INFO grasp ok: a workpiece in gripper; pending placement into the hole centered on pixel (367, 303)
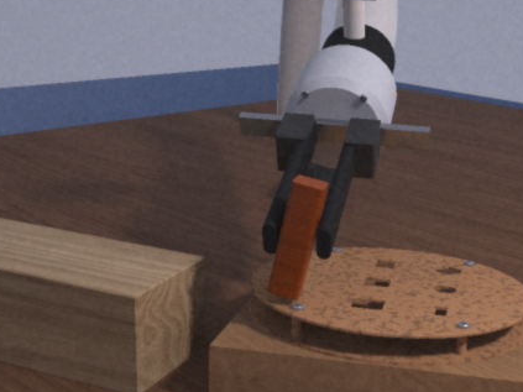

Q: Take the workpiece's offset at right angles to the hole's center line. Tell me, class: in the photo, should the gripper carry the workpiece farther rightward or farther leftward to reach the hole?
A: It should carry it farther rightward.

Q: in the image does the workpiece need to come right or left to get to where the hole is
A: right

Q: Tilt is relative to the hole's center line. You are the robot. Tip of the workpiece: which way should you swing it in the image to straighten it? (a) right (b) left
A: a

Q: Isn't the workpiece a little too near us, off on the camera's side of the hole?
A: Yes

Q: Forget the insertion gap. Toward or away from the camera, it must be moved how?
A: Away from the camera

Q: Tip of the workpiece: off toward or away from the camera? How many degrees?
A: Away, 4°

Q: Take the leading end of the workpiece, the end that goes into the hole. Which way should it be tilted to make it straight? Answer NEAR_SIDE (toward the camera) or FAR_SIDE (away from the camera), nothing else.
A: NEAR_SIDE

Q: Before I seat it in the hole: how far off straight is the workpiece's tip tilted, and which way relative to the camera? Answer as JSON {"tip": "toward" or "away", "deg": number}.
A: {"tip": "away", "deg": 4}
